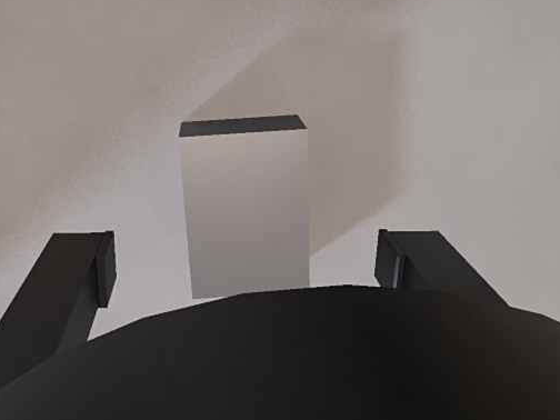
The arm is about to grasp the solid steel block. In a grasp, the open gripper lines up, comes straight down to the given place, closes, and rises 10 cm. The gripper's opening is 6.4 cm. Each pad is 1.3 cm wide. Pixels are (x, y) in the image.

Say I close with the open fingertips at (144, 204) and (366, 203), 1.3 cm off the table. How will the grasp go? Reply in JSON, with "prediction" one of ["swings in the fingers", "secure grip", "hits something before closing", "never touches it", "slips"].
{"prediction": "secure grip"}
